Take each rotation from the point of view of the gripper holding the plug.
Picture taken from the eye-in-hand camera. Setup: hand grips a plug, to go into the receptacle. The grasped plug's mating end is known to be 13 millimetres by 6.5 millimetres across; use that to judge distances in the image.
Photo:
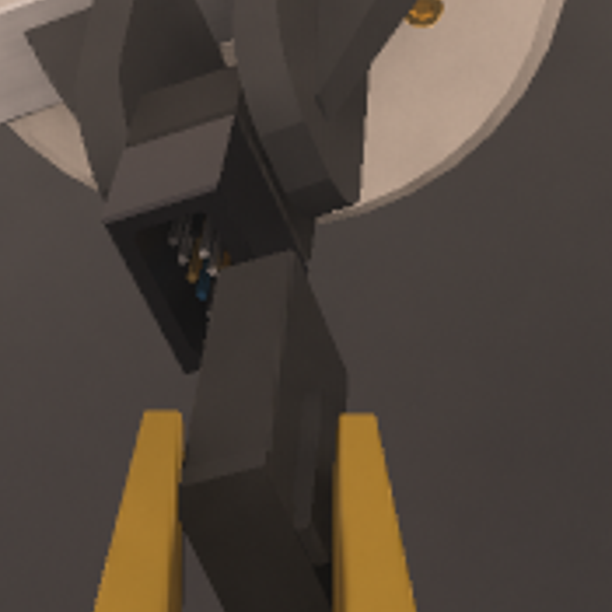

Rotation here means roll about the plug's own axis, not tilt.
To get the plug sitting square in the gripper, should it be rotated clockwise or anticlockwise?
clockwise
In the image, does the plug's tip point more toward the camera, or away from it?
away
